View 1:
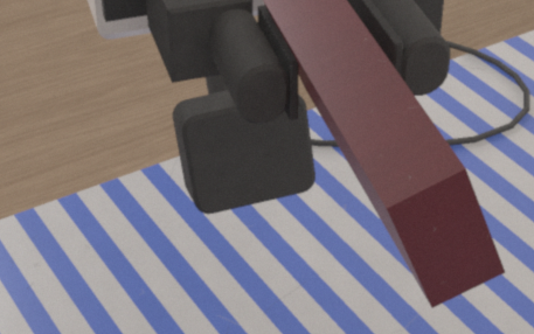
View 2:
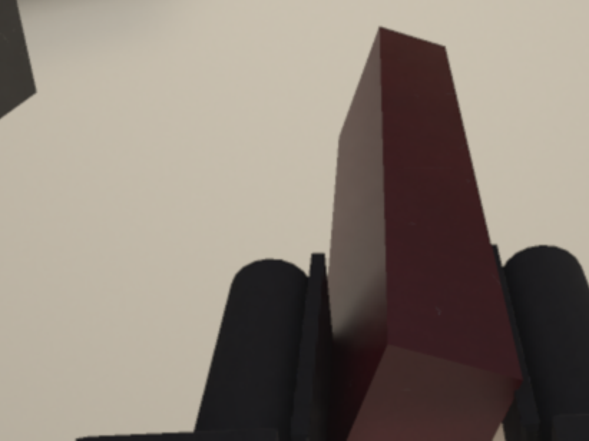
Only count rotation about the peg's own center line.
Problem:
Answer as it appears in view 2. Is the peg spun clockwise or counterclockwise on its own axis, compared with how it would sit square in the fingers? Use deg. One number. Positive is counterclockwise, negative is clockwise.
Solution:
-21.9

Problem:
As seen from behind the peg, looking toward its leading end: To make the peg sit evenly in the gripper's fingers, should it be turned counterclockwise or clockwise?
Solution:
counterclockwise

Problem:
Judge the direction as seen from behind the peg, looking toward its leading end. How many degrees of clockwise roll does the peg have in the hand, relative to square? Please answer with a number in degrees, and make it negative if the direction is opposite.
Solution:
+21.9
